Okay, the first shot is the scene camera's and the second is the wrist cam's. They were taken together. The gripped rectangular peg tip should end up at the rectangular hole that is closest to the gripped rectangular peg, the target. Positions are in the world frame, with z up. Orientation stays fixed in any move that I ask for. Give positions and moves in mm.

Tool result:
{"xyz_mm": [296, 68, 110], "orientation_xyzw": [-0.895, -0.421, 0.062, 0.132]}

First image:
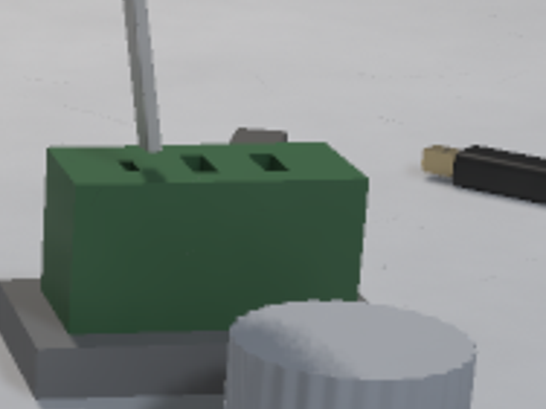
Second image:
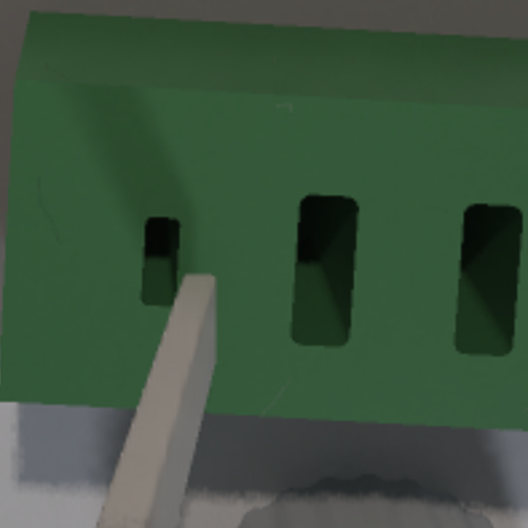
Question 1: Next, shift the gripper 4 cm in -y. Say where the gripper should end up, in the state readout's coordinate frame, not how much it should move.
[296, 28, 110]
